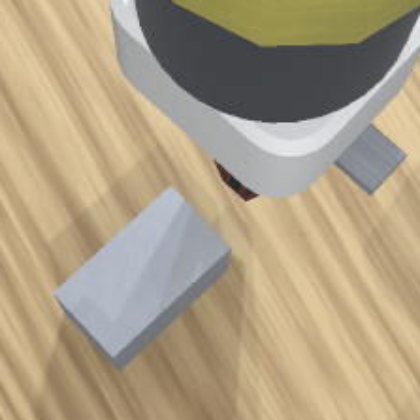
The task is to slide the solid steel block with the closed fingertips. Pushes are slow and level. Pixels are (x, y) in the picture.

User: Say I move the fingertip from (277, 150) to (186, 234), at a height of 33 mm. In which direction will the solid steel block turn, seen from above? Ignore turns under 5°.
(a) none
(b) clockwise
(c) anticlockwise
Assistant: a
